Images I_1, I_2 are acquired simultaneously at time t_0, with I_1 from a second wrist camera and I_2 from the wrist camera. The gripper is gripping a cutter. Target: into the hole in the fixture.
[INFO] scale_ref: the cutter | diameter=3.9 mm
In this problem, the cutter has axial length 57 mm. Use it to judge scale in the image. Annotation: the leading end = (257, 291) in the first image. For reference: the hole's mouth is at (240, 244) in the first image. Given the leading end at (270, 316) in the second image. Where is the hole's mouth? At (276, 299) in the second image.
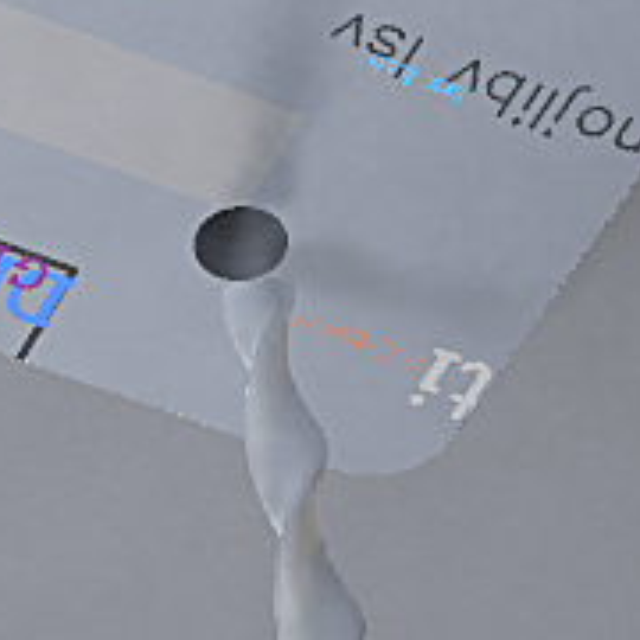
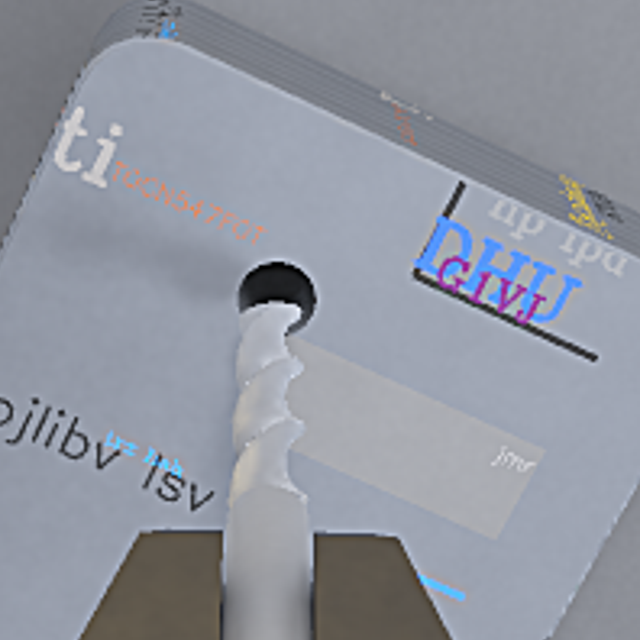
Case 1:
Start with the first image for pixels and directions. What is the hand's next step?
It's lined up and straight, so guide it straight in.
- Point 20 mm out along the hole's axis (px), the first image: (301, 570)
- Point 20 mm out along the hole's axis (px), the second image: (276, 412)
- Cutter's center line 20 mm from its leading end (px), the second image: (269, 435)
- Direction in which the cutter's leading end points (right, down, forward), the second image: [0.00, -0.32, 0.95]
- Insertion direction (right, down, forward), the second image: [0.00, -0.32, 0.95]
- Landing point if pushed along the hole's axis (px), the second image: (270, 299)
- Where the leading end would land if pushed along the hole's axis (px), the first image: (248, 243)
